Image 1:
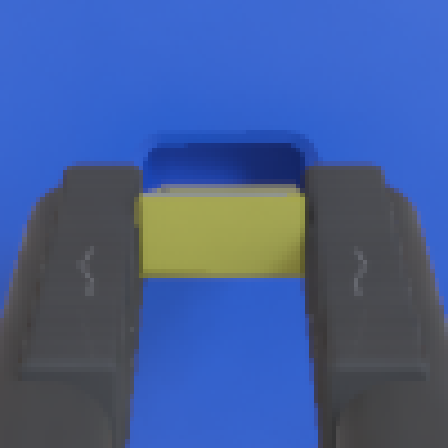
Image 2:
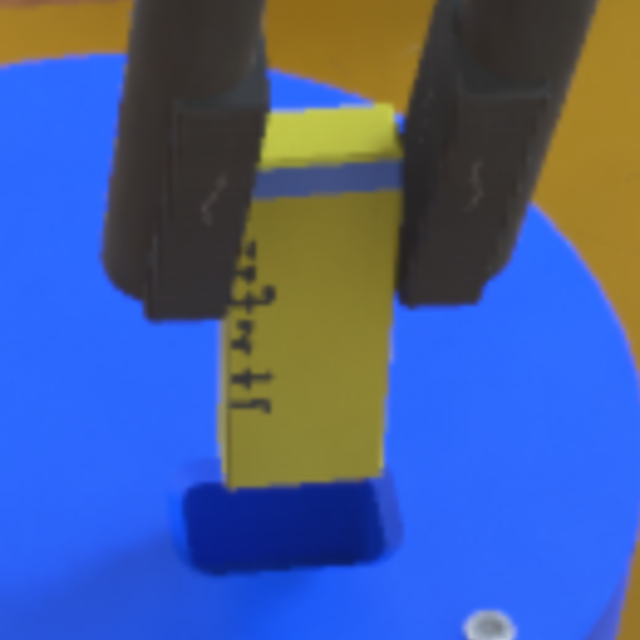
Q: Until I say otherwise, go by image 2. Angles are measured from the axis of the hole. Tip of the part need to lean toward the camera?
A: No

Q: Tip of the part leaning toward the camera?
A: Yes

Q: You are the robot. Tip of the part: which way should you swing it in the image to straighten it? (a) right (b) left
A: b

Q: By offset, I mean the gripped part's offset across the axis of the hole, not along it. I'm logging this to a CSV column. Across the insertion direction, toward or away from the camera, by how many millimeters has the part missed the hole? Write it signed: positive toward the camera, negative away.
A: 1.5

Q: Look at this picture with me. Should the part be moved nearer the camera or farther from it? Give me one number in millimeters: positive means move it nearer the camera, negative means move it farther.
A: -1.5 mm

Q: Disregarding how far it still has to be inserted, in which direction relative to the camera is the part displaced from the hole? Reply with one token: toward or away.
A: toward

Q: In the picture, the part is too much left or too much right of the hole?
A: Too much right

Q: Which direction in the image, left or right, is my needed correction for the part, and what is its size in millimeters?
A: Left, 1.0 mm
